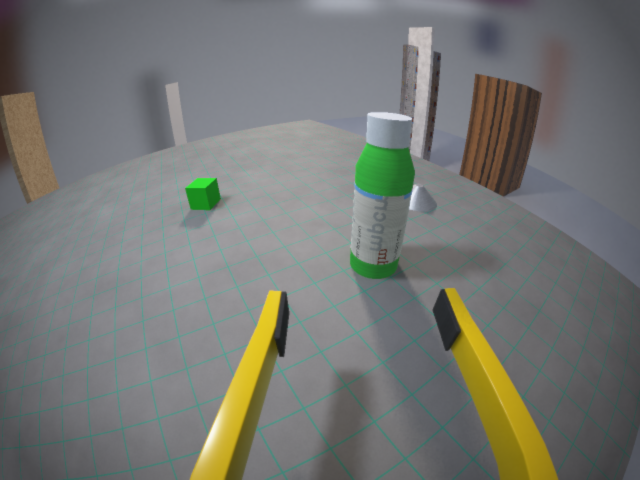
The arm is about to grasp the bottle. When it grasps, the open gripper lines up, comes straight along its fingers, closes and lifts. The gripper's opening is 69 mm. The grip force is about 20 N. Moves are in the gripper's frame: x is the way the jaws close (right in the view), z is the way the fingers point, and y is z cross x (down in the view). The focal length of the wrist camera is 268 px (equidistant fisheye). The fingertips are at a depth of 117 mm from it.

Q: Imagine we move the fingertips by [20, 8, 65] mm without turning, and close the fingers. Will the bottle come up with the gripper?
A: No.
